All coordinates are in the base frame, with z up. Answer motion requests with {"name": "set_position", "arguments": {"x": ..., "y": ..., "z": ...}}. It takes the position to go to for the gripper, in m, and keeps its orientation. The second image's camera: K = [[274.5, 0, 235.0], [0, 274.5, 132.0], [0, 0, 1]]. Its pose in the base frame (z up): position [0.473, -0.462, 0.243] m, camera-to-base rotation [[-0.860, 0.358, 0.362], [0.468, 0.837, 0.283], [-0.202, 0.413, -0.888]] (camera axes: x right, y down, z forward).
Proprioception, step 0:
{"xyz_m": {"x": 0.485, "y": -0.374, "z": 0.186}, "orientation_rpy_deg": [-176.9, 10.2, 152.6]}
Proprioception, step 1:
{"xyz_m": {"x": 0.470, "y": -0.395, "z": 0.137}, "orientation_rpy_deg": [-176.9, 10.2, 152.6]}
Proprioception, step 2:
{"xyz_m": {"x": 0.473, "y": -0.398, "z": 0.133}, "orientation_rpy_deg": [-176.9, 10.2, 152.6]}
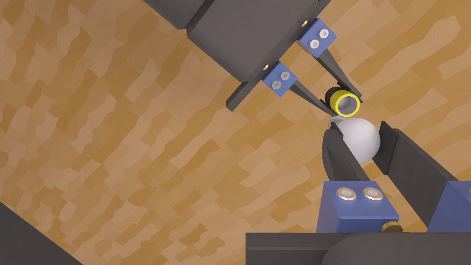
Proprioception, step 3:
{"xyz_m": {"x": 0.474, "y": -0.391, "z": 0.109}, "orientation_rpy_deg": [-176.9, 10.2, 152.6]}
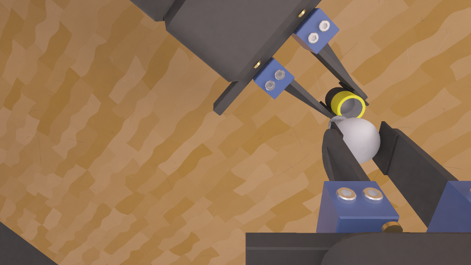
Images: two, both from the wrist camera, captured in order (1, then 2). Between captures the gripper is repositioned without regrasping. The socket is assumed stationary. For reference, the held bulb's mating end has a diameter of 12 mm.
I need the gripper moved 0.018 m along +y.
{"name": "set_position", "arguments": {"x": 0.474, "y": -0.373, "z": 0.109}}
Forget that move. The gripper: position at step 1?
{"x": 0.470, "y": -0.395, "z": 0.137}
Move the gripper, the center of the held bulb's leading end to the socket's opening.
{"name": "set_position", "arguments": {"x": 0.464, "y": -0.396, "z": 0.107}}
